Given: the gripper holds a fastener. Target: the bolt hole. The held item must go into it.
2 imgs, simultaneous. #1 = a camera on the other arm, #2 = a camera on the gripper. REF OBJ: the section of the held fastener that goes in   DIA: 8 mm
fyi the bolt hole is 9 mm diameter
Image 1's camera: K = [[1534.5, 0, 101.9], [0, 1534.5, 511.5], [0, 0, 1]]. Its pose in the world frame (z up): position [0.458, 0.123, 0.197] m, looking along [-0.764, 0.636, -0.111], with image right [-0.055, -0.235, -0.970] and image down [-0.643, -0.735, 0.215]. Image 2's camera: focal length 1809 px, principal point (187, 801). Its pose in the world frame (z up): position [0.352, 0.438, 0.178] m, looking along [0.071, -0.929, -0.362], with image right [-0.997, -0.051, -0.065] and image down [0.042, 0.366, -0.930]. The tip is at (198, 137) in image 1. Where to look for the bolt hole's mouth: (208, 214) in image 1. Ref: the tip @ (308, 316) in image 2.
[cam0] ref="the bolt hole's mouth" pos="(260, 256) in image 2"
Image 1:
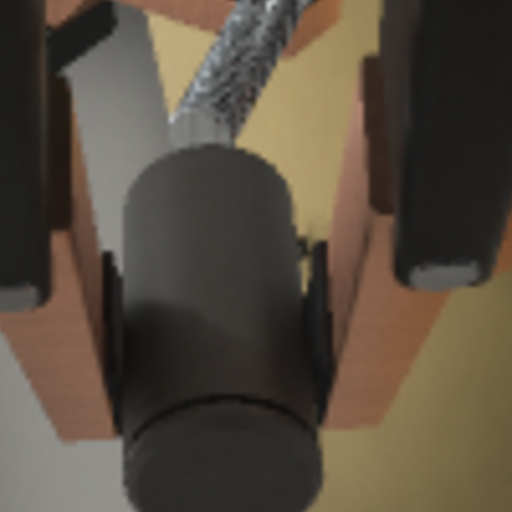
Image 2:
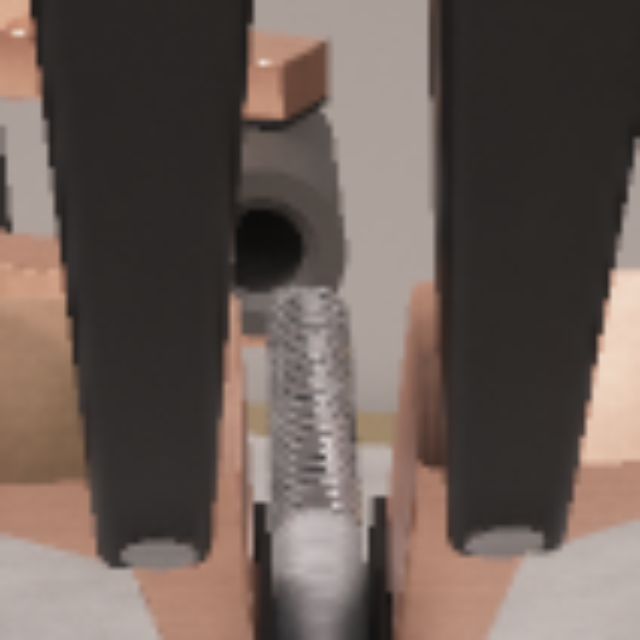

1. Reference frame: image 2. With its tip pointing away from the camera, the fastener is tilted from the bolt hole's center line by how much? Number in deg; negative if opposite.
-21

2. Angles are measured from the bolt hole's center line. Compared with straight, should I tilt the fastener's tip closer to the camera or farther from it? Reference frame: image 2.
Farther from the camera.

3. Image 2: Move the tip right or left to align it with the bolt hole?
left

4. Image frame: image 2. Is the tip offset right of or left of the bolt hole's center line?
right
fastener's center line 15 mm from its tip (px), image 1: (239, 64)
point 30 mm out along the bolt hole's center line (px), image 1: (198, 49)
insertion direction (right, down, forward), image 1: [-0.01, 0.76, -0.64]
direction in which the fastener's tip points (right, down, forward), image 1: [-0.36, 0.73, -0.58]
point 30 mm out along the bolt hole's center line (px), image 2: (260, 367)
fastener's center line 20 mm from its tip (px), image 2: (314, 470)
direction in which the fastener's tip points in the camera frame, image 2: [0.01, -0.83, 0.56]
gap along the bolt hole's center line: 19.3 mm
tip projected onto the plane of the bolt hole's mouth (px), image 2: (304, 249)
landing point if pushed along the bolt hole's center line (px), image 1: (204, 248)

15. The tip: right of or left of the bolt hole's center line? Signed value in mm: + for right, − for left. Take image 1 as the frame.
-0.6
